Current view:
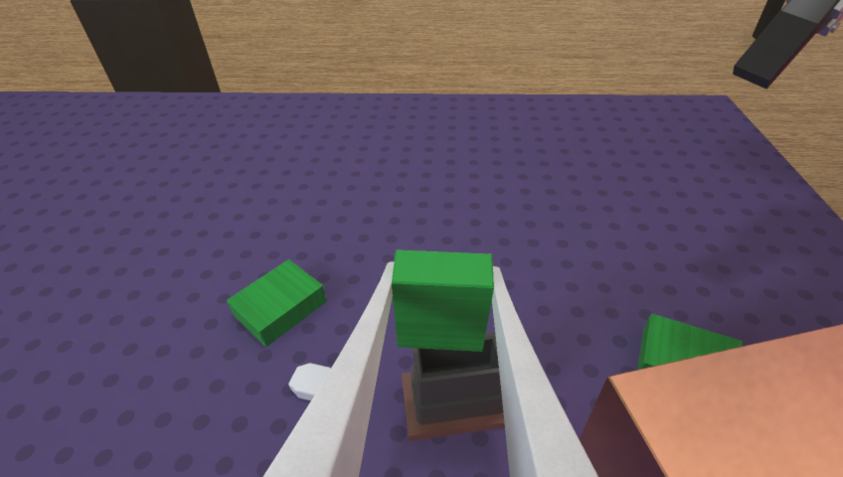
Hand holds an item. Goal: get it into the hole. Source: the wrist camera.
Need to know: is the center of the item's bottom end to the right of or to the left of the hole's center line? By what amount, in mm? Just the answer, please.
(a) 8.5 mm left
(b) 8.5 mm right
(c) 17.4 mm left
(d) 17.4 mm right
a

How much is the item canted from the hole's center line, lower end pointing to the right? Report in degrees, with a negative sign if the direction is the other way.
-1

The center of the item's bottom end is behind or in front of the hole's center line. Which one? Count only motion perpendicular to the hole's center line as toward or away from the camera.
in front

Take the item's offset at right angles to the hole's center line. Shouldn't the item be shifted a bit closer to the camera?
No

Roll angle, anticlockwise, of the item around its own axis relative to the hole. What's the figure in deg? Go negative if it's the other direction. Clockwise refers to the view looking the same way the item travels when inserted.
-11

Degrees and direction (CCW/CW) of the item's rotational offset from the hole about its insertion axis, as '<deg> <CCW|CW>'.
11 CW

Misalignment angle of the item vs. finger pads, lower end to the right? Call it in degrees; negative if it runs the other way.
0

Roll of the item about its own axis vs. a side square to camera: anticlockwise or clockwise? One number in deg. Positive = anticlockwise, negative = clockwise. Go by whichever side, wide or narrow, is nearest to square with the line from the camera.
0

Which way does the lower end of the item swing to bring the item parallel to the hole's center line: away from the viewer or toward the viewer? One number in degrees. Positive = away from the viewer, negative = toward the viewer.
-6

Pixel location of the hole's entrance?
[459, 356]

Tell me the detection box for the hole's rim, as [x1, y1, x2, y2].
[419, 337, 501, 376]

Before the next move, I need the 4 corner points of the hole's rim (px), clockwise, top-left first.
[419, 346], [492, 337], [501, 365], [423, 376]

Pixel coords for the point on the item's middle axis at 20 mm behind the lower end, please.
[441, 307]

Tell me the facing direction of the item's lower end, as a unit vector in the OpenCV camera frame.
[0.01, 0.66, 0.75]

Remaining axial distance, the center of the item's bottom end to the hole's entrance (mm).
21.6 mm

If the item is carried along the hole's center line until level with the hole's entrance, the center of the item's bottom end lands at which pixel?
[440, 362]

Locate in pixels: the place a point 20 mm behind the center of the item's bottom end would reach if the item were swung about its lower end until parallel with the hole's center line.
[440, 303]
